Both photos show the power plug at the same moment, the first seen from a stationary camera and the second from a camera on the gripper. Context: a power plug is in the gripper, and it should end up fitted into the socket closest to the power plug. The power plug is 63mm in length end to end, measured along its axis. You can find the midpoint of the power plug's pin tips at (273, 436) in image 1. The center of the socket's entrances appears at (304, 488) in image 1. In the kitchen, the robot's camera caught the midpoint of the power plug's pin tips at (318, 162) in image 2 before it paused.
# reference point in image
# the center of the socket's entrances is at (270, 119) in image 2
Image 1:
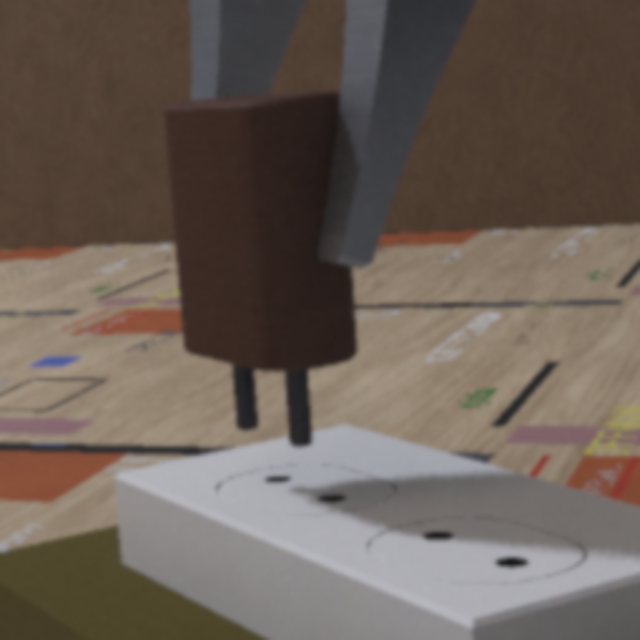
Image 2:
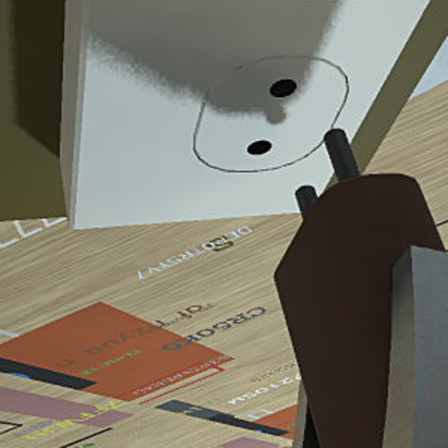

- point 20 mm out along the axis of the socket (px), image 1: (297, 388)
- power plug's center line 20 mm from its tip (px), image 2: (347, 250)
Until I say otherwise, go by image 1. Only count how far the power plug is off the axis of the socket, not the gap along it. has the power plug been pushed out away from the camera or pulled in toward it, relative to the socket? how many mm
pulled in toward the camera, 4.4 mm
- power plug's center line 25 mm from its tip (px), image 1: (264, 306)
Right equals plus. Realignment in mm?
5.1 mm
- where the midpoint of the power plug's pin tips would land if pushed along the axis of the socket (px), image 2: (302, 116)
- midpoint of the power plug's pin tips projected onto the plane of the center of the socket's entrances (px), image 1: (277, 496)
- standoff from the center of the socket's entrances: 11.8 mm
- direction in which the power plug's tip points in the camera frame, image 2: [-0.30, -0.85, 0.44]
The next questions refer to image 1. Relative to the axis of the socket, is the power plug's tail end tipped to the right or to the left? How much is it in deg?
0.5° left
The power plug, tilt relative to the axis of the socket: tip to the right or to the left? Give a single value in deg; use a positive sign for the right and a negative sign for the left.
+0.5
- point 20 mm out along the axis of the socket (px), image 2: (295, 202)
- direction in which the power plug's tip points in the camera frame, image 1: [0.11, 0.97, 0.23]
